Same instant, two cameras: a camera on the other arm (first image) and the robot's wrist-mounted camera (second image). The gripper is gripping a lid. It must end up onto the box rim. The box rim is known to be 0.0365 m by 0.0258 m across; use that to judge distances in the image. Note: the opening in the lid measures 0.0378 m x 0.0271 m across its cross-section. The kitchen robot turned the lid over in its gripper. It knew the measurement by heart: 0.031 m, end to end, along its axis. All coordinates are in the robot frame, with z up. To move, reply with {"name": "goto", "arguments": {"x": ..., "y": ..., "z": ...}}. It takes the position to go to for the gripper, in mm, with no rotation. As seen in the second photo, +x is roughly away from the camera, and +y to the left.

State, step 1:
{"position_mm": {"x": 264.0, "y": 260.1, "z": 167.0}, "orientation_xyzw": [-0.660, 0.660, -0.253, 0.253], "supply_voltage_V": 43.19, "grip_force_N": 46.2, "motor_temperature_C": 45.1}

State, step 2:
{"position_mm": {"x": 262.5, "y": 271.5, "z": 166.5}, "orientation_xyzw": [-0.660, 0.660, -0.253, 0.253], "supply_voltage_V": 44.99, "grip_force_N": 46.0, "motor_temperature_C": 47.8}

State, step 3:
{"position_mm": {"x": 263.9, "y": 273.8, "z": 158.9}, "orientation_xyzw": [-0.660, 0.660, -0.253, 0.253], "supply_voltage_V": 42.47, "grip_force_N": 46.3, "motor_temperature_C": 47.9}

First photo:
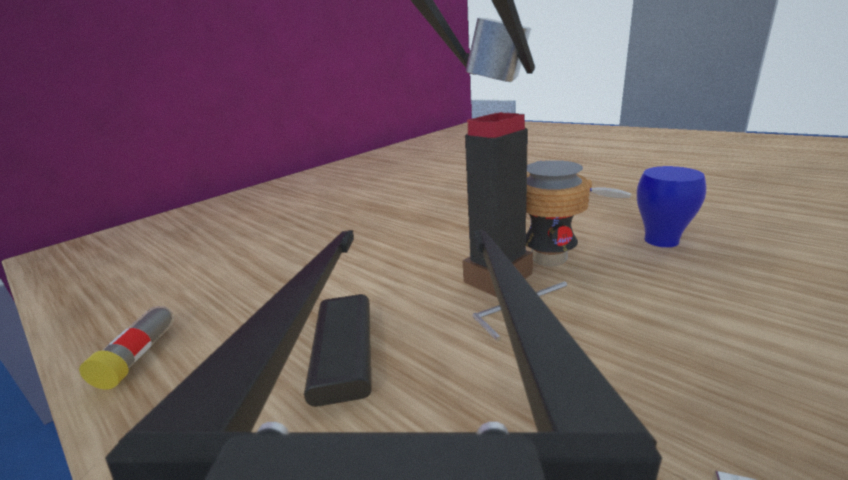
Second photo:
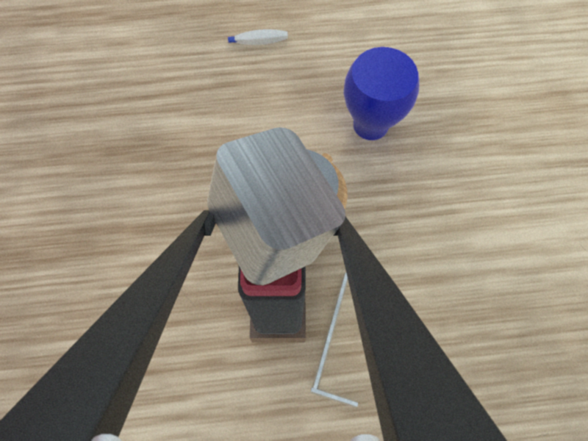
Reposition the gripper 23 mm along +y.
{"name": "goto", "arguments": {"x": 263.9, "y": 296.8, "z": 158.9}}
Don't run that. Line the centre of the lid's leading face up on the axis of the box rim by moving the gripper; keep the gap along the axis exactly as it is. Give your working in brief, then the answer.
Now at {"x": 263.9, "y": 273.8, "z": 158.9}
Move by {"x": 0.2, "y": -2.2, "z": 0.0}
x: 263.9 + 0.2 = 264.1
y: 273.8 - 2.2 = 271.6
z: 158.9 + 0.0 = 158.9
Answer: {"name": "goto", "arguments": {"x": 264.1, "y": 271.6, "z": 158.9}}
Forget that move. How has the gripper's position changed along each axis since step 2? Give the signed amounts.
{"x": 1.4, "y": 2.3, "z": -7.6}
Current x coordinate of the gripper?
263.9
